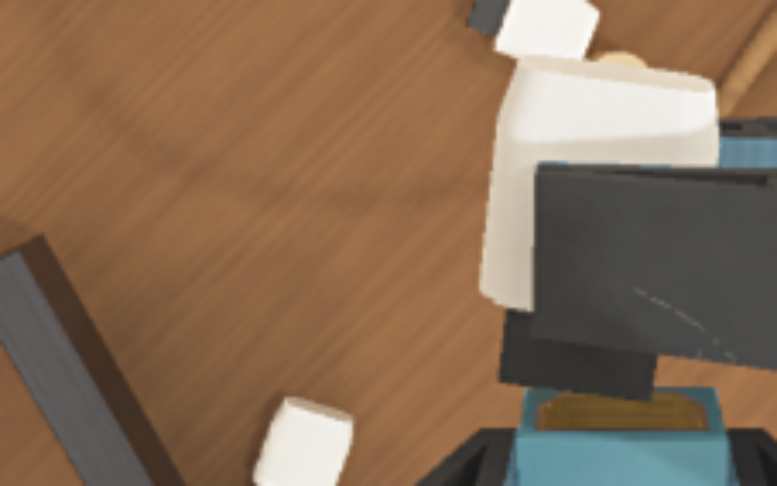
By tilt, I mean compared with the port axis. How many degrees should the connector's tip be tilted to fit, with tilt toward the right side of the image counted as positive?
8°
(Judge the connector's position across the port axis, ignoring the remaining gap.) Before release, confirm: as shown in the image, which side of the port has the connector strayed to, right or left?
Left
